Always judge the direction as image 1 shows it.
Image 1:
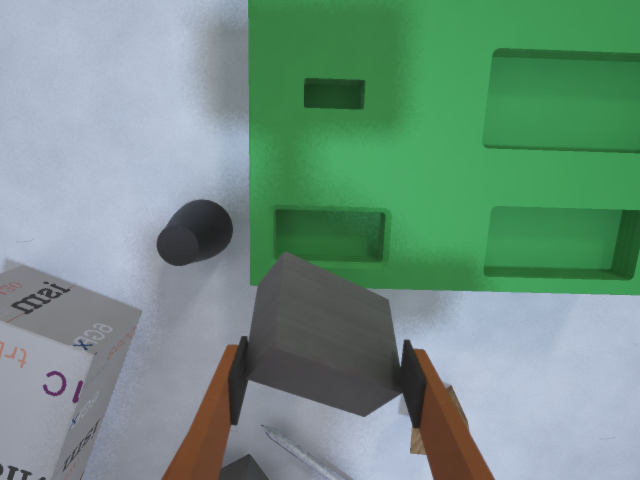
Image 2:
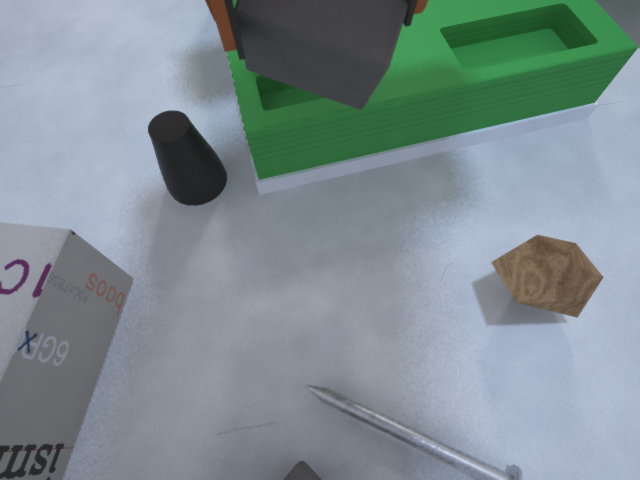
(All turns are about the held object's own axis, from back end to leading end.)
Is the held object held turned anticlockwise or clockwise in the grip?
Clockwise

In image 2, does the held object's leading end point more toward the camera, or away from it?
Away
